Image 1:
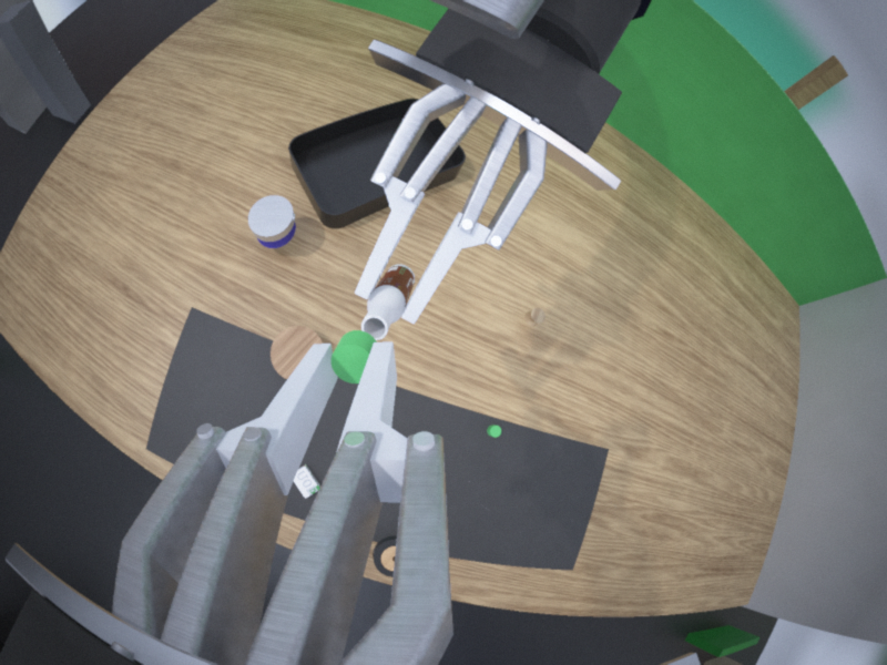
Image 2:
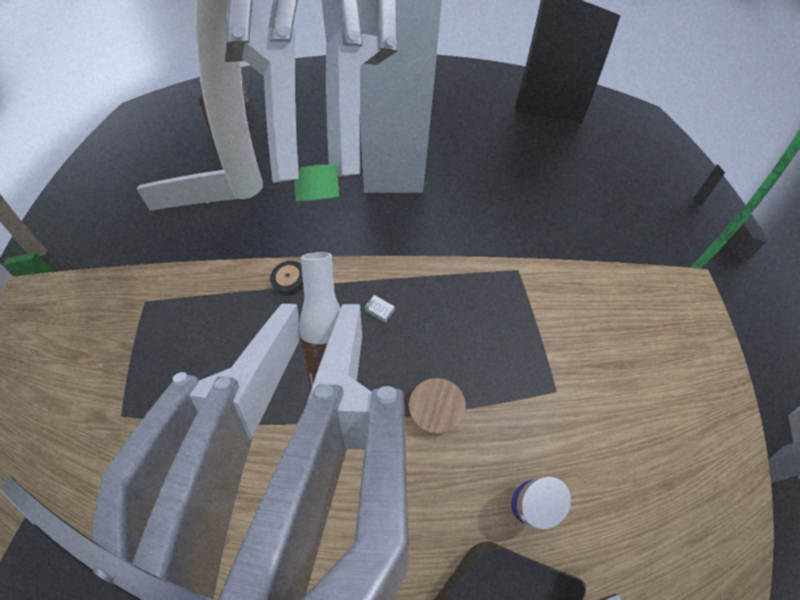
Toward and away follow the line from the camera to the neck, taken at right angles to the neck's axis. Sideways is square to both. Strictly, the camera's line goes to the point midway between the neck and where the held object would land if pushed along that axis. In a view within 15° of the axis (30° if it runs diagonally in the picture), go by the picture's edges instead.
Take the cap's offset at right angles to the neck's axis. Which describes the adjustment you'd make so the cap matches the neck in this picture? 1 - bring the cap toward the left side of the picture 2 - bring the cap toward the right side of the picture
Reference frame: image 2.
1
